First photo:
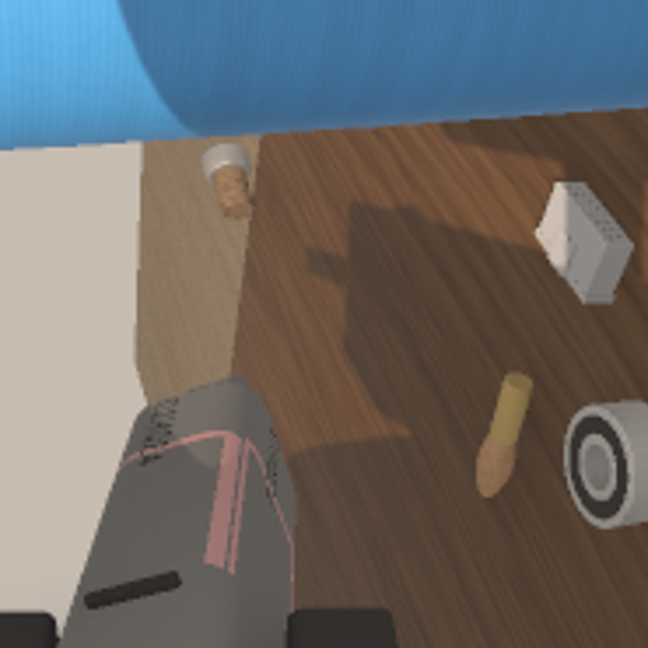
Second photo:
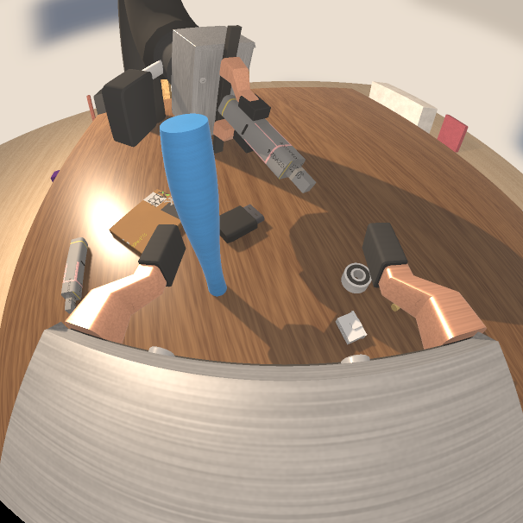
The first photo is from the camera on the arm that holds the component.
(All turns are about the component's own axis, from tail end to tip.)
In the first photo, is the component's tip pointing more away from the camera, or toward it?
Away
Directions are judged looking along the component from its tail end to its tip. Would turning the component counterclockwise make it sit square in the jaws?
No
